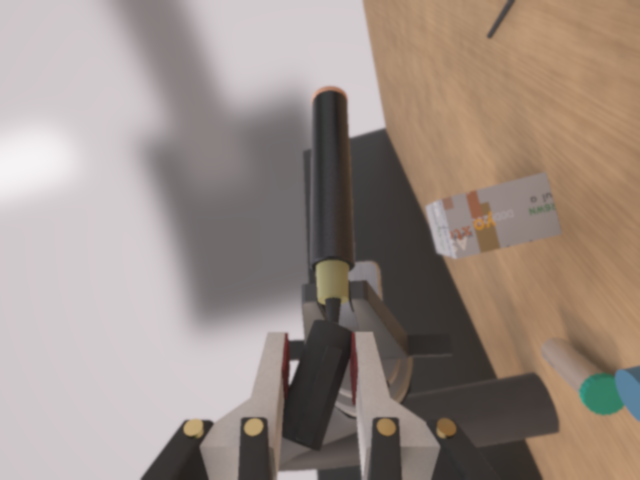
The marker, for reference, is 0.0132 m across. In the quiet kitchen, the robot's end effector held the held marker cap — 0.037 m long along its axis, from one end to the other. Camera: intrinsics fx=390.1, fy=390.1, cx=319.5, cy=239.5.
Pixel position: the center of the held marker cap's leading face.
(335, 328)

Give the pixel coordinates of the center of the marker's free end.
(333, 323)

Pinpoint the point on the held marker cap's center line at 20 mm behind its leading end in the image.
(315, 385)

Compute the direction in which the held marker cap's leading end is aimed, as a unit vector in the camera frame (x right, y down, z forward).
[0.34, -0.86, 0.38]

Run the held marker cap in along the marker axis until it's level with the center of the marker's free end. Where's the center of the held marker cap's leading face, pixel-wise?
(335, 314)

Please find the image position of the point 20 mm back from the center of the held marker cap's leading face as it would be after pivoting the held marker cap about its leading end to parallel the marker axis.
(336, 389)

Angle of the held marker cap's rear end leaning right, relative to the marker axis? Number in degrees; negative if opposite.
-20

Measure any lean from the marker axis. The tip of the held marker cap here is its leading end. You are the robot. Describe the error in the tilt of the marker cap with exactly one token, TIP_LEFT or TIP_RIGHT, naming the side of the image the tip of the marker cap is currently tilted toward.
TIP_RIGHT

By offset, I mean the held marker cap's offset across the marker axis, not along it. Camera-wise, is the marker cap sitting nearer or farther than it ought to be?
nearer

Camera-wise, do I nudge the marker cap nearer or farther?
farther

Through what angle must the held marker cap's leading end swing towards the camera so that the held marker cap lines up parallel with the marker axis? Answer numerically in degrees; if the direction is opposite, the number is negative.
-3

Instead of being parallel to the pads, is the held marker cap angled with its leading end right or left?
Right
